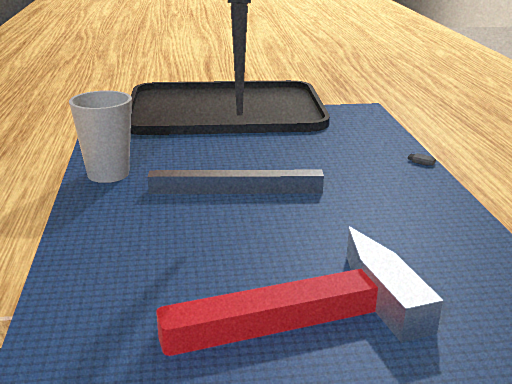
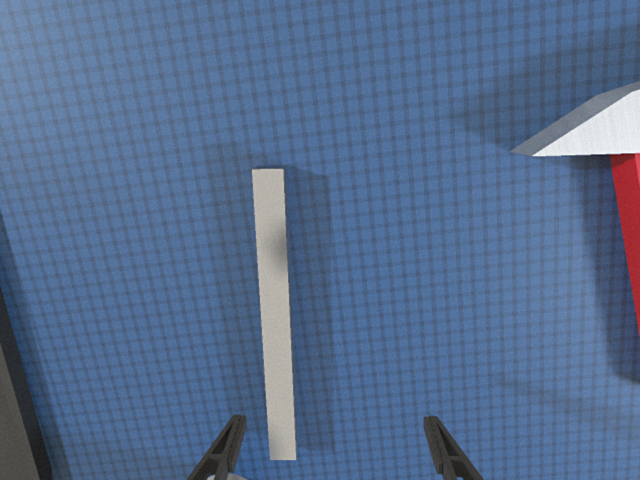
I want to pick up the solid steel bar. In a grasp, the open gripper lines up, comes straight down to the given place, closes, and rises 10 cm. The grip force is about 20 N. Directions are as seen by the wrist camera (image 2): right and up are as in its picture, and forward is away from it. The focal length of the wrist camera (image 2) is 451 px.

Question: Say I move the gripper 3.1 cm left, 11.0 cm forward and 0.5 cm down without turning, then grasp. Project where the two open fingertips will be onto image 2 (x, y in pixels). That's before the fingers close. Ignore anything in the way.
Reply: (225, 359) and (334, 359)

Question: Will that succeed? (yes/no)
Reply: yes

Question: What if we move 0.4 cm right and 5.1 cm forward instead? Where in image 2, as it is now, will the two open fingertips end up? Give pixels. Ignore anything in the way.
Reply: (270, 380) and (408, 381)

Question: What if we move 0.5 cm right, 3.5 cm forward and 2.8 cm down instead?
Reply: (269, 448) and (417, 449)

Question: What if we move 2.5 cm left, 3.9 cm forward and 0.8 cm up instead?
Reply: (207, 370) and (351, 371)
